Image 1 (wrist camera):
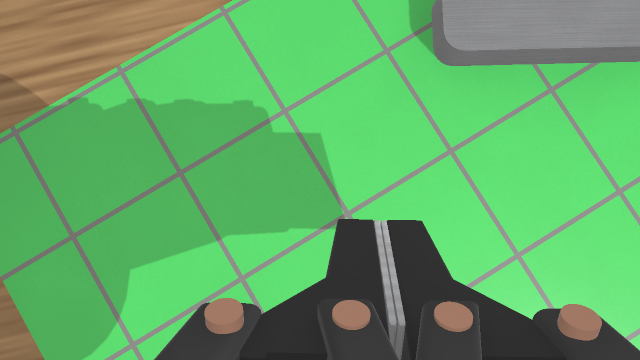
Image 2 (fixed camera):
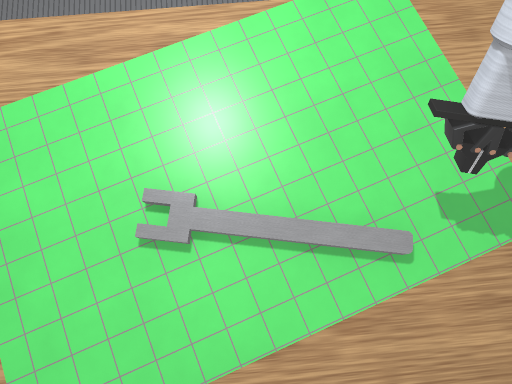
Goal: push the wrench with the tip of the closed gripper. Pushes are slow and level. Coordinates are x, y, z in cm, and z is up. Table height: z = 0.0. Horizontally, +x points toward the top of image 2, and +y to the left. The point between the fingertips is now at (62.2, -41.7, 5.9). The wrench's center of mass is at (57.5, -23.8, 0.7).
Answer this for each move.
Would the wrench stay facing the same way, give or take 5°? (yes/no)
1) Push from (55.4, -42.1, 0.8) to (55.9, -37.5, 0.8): yes
